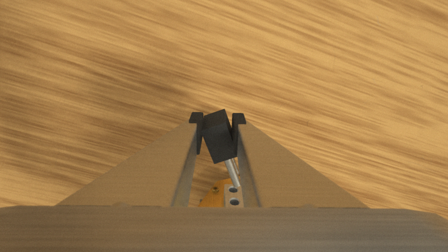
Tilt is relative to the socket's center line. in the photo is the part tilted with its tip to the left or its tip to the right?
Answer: right

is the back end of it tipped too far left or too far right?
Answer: left

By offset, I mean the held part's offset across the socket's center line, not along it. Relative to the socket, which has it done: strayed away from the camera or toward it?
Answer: toward
